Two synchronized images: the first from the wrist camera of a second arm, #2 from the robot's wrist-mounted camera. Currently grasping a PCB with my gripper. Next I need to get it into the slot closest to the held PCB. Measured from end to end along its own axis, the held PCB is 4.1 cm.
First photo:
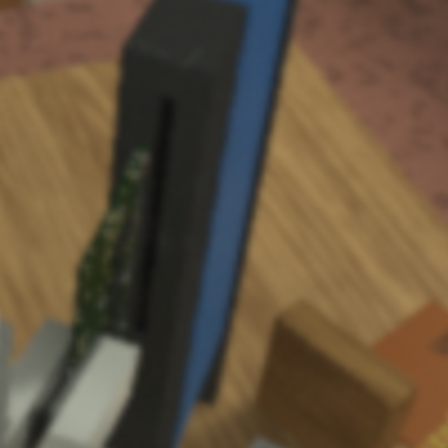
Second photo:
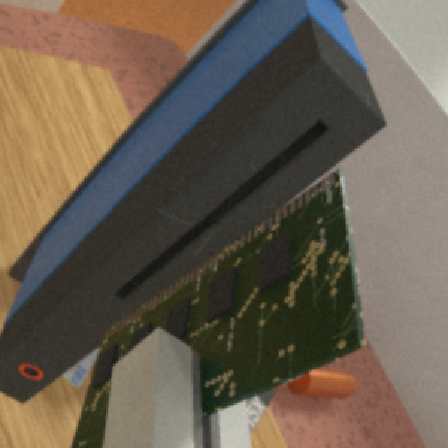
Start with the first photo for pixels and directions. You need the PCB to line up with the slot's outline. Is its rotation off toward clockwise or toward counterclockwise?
It's off toward clockwise.
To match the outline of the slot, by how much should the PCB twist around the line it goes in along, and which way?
Anticlockwise, 2°.
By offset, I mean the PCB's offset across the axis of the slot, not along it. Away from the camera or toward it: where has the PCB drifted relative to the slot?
Toward it
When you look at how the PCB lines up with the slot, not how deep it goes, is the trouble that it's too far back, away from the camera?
No
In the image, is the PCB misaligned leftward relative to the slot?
Yes
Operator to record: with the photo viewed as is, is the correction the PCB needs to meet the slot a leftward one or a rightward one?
Rightward
